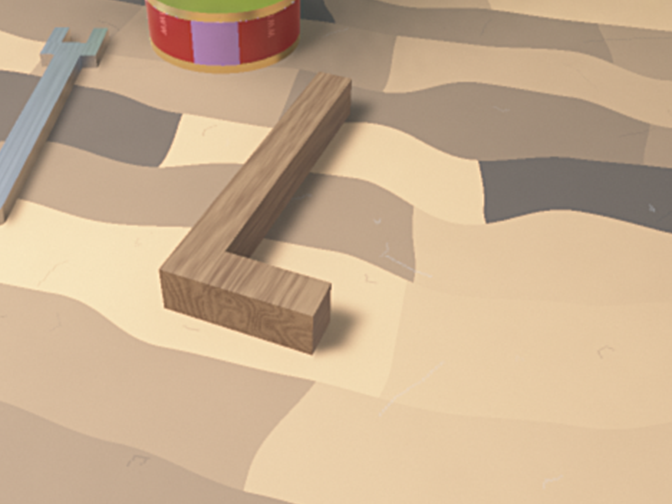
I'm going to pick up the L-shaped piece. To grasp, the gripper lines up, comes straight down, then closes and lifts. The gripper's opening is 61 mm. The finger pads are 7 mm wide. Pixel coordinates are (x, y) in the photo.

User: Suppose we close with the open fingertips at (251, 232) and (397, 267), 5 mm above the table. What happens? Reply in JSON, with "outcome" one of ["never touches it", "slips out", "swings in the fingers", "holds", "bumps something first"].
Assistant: {"outcome": "bumps something first"}
